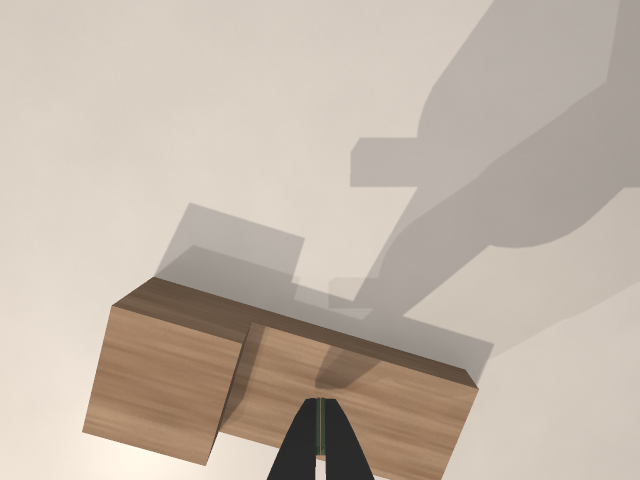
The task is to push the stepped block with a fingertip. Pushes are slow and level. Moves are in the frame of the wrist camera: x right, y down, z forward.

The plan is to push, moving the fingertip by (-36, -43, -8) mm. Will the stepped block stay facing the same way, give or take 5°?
No
